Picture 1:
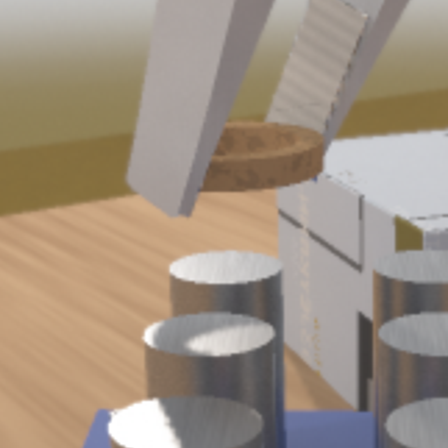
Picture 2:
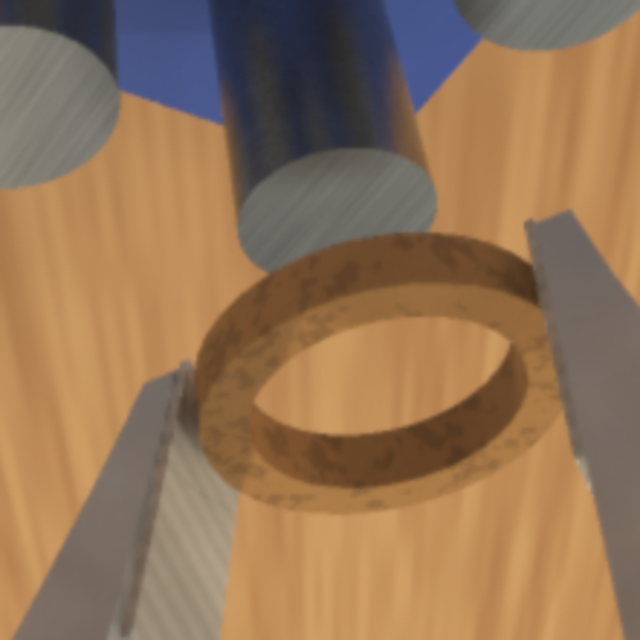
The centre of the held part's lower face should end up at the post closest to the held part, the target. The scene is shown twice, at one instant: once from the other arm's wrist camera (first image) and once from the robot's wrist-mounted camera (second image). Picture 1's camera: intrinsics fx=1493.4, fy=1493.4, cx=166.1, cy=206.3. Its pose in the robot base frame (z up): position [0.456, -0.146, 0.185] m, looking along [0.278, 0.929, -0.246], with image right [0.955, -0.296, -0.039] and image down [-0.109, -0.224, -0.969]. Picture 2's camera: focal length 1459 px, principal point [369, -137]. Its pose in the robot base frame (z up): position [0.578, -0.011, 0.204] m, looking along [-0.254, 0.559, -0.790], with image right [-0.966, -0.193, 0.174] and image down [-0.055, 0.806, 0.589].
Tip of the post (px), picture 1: [225, 266]
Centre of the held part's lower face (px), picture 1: [230, 170]
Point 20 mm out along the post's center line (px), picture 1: [222, 160]
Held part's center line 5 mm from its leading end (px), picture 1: [229, 142]
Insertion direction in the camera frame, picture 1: [0.04, 0.97, 0.25]
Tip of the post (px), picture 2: [338, 218]
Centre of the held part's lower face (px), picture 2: [379, 353]
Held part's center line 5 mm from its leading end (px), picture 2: [389, 402]
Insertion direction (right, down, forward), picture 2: [-0.17, -0.59, 0.79]
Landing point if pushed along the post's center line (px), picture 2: [345, 192]
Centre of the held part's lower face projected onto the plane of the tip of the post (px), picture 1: [233, 272]
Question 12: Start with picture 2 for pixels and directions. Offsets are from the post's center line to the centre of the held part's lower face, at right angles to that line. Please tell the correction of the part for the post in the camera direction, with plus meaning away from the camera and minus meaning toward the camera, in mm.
+3.8 mm
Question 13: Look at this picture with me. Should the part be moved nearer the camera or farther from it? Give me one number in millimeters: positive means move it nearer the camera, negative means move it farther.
-3.8 mm
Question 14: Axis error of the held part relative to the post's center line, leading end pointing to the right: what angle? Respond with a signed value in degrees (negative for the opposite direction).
0
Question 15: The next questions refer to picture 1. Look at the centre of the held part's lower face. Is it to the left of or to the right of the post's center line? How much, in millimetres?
Right, 1.3 mm
